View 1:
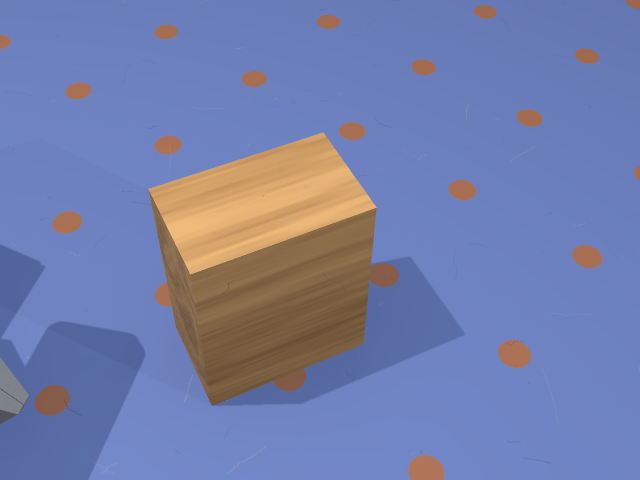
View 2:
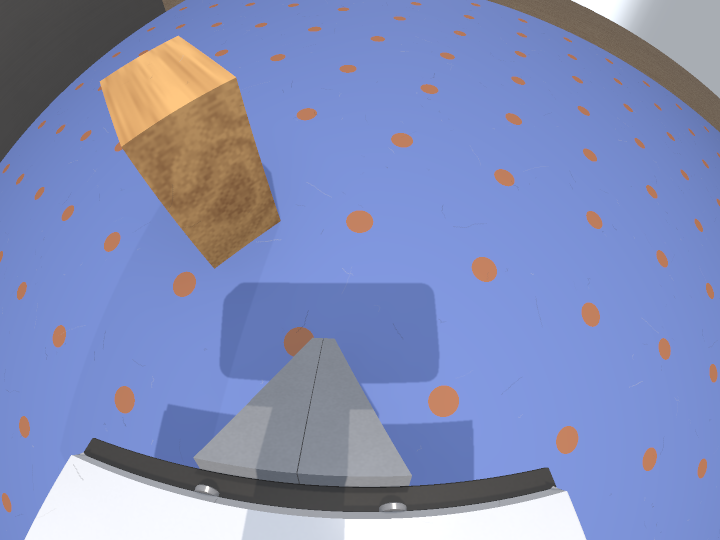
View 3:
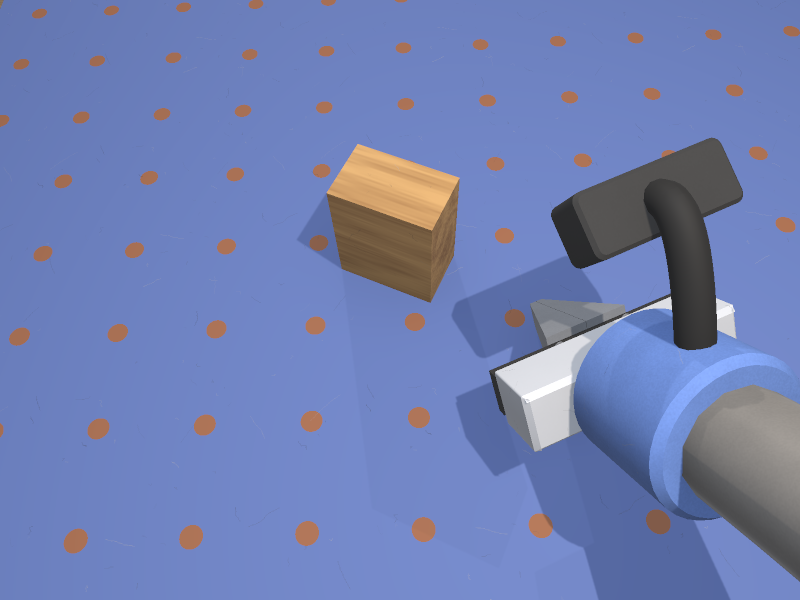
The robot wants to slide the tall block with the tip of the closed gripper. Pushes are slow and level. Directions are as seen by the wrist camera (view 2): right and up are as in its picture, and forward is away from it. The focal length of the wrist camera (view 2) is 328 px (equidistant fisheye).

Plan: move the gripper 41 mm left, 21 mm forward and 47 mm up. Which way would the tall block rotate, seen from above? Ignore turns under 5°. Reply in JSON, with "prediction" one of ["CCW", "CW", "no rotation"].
{"prediction": "no rotation"}

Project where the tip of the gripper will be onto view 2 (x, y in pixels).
(229, 219)

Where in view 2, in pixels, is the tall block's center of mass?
(189, 151)

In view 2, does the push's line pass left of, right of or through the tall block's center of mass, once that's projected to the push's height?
Through it

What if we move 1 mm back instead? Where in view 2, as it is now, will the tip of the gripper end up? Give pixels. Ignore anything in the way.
(323, 355)
